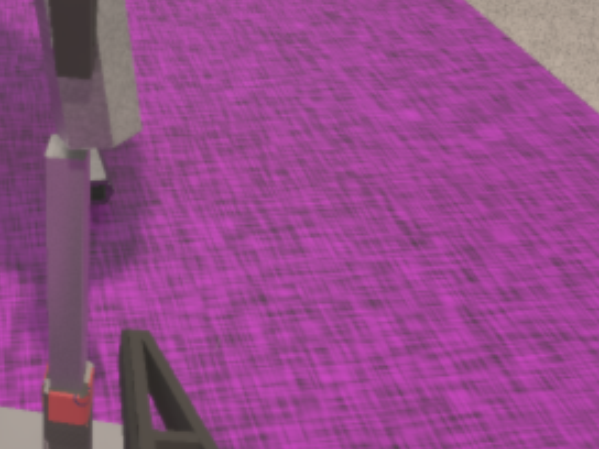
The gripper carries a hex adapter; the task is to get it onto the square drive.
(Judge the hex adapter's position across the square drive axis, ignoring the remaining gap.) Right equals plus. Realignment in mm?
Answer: -7.1 mm
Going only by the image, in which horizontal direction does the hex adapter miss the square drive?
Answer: Rightward
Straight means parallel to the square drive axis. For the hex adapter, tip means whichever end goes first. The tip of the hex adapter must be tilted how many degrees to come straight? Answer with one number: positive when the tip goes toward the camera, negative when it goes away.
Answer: -11°
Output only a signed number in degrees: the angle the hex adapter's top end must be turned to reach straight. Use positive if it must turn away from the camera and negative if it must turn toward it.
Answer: -11
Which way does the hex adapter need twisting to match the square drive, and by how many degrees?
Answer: Clockwise, 28°
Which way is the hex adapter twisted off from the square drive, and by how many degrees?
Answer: Counterclockwise, 28°
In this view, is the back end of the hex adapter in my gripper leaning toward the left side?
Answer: Yes
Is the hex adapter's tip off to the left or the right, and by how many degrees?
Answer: The right, 9°
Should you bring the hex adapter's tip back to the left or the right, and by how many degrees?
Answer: The left, 9°
